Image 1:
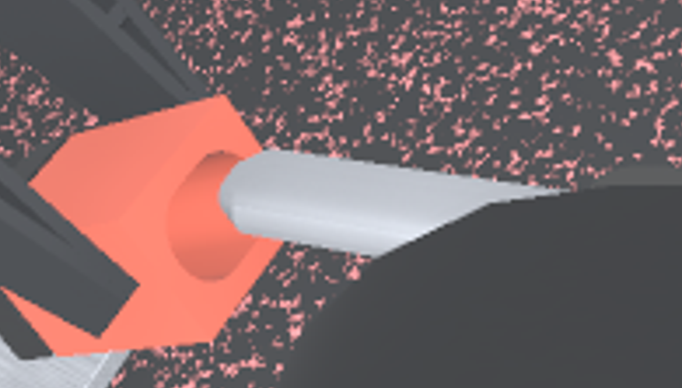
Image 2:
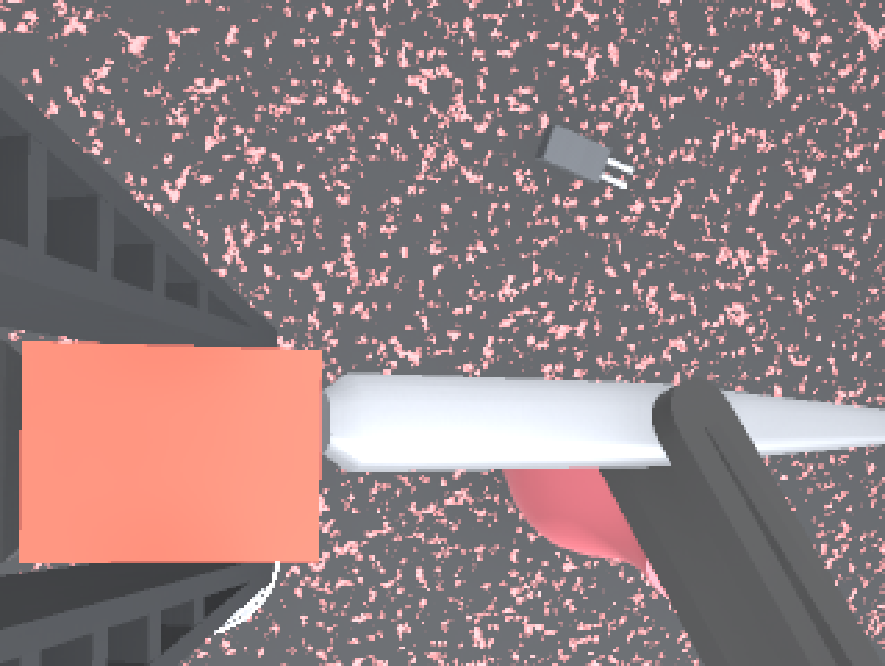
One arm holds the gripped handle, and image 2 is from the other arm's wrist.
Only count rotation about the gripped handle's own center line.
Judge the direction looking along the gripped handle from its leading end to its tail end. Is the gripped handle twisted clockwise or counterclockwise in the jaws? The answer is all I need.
Clockwise
